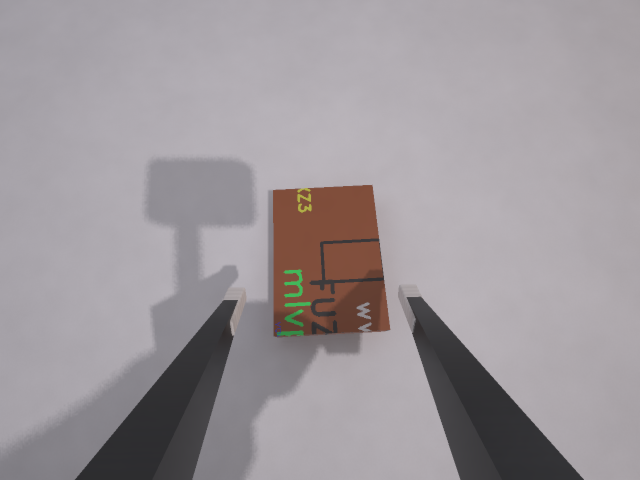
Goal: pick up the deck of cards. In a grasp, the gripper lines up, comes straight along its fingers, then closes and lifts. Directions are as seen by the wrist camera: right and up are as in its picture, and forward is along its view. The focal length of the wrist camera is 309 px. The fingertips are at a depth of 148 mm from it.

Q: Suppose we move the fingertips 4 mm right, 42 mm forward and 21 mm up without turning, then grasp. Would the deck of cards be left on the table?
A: No

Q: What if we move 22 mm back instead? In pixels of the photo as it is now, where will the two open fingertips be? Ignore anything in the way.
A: (233, 302) and (411, 299)

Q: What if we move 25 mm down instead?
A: (246, 345) and (398, 343)

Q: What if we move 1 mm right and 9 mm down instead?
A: (248, 312) and (400, 309)

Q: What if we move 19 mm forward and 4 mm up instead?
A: (254, 279) and (389, 277)

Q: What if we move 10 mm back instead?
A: (240, 297) and (404, 294)

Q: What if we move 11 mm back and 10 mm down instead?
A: (240, 320) and (404, 318)

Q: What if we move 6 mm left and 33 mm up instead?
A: (234, 225) and (385, 222)
